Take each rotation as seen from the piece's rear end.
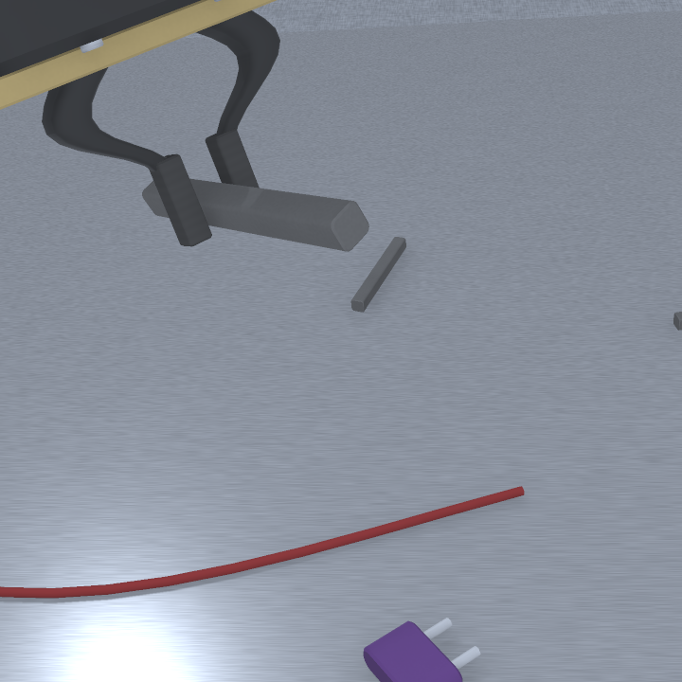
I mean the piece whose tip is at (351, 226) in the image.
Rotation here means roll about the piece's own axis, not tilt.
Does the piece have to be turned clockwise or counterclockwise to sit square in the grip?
Counterclockwise
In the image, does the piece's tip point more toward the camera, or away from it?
Toward
